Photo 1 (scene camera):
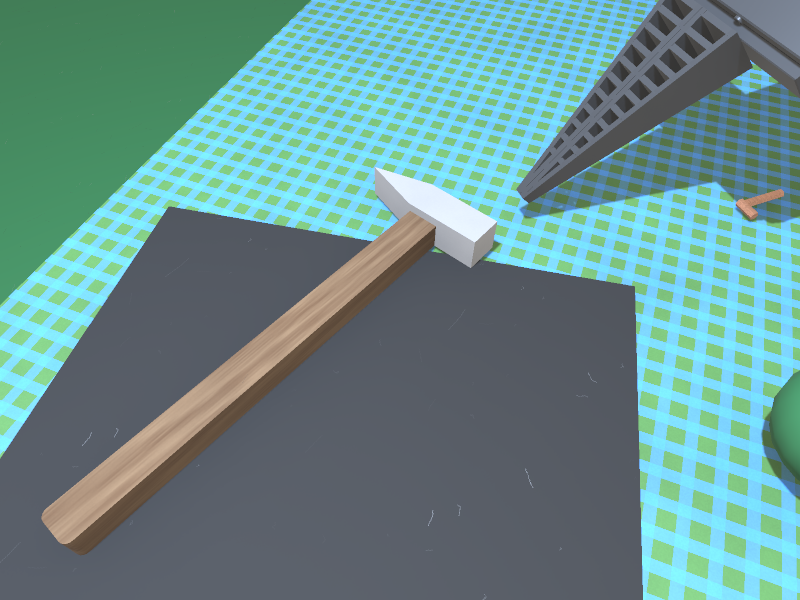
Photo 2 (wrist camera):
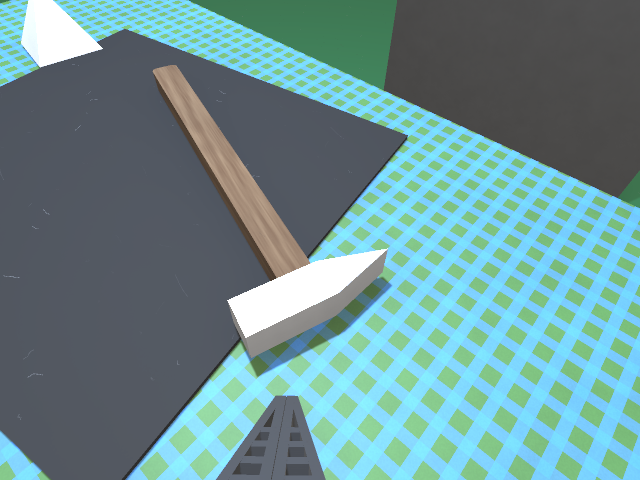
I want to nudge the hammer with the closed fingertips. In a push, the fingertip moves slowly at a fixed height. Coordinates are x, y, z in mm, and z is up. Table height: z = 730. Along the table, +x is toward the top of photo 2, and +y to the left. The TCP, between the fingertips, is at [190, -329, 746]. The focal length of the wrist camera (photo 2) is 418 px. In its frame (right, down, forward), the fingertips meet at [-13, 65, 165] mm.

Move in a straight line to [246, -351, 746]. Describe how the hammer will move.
It slides, and turns counterclockwise by about 10° (seen from above).

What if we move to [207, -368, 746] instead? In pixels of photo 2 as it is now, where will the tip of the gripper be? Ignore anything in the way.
[380, 362]
